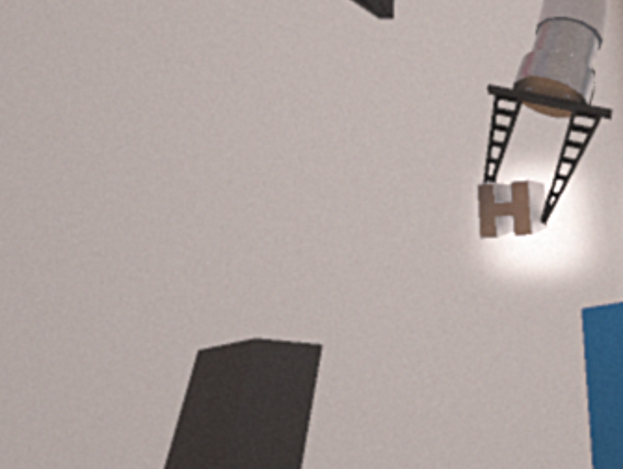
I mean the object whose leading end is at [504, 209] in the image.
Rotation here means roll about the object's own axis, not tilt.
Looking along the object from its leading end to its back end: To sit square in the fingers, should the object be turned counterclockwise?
No
